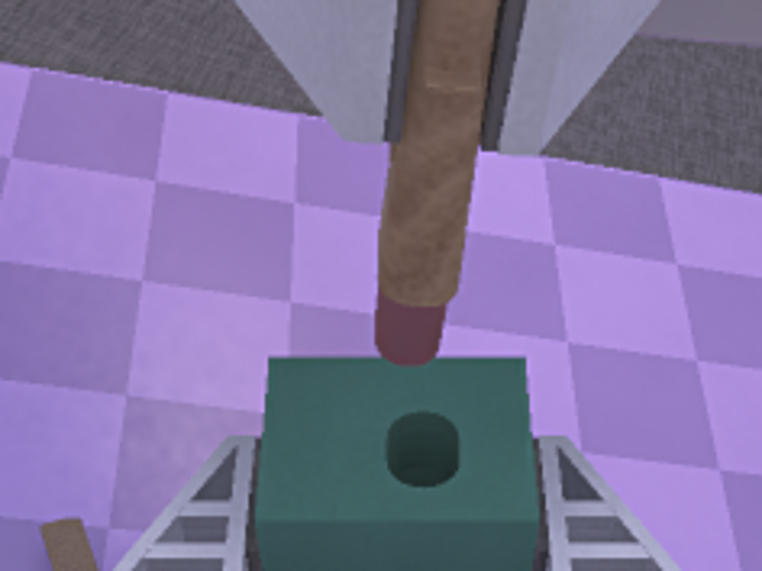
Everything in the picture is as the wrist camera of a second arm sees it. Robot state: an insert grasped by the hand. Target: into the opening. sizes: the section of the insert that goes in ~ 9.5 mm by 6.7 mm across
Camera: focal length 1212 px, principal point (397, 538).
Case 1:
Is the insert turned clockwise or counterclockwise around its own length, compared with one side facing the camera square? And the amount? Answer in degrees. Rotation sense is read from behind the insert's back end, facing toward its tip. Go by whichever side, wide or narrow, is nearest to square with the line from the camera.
6° counterclockwise

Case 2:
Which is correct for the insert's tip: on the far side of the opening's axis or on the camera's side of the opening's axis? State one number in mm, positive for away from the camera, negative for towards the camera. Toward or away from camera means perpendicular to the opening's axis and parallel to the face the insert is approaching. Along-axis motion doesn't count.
3.7

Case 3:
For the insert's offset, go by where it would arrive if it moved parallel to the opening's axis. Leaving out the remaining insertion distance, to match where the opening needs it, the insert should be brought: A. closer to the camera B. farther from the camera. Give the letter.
A

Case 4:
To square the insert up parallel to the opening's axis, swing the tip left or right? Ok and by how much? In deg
6° right

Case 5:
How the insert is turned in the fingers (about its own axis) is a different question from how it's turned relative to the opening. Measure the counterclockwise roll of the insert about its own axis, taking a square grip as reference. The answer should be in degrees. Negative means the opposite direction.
0
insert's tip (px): (406, 334)
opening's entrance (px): (423, 448)
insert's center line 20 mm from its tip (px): (431, 169)
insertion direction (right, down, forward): [0.00, 0.59, 0.81]
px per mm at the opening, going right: 9.3
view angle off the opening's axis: 40°
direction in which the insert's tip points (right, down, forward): [-0.10, 0.59, 0.80]
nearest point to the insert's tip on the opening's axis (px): (425, 360)
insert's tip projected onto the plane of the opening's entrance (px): (405, 423)
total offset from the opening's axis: 4.1 mm
